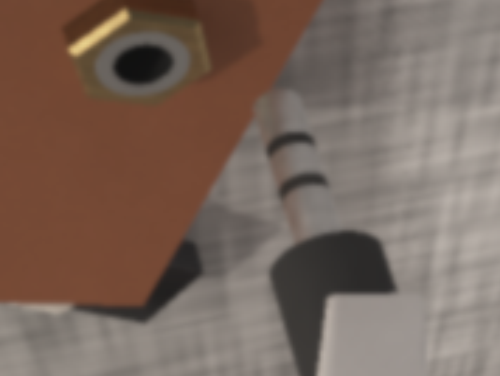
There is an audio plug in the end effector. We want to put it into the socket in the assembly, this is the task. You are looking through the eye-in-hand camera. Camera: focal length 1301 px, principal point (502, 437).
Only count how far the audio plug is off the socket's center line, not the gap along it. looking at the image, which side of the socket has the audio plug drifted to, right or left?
right
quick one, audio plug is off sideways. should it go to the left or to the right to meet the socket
to the left
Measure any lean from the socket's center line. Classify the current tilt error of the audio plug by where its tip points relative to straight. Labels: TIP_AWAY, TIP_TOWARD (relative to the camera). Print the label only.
TIP_TOWARD
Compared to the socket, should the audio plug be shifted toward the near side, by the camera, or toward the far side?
Toward the near side, 5 mm.
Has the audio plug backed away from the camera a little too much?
Yes
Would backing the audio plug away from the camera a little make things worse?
Yes
